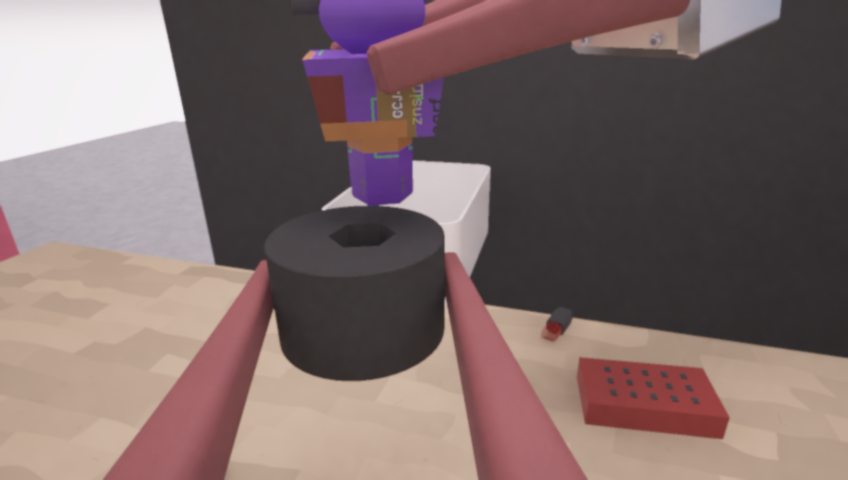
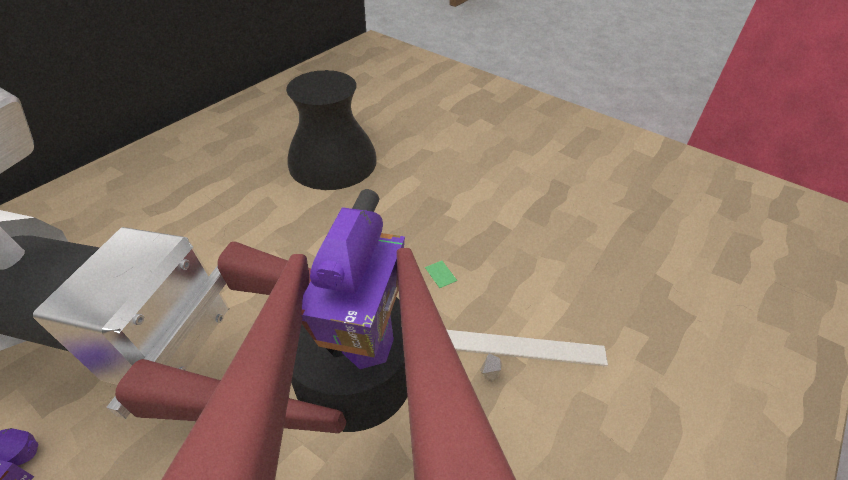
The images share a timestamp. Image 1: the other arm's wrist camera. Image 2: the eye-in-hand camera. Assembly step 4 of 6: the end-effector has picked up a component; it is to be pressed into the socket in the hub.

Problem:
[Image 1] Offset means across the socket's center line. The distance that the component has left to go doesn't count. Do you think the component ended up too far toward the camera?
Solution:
No
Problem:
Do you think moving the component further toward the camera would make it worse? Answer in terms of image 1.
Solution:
No
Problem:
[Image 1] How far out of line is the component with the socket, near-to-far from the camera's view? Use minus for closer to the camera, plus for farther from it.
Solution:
+13 mm
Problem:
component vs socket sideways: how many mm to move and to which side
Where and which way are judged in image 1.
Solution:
8 mm, left
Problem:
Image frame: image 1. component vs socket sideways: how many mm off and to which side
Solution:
8 mm, right
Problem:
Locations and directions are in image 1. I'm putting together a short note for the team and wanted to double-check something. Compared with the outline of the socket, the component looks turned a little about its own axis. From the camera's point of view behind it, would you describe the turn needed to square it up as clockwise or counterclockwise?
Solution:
Clockwise
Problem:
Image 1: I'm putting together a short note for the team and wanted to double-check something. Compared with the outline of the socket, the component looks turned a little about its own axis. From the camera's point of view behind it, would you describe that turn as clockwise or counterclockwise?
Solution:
Counterclockwise
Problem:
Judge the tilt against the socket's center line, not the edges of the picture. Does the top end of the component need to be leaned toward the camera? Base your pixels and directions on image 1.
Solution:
No
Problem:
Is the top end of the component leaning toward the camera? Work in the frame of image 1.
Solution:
Yes
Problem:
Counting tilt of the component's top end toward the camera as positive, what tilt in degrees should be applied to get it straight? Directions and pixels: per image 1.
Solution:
-3°
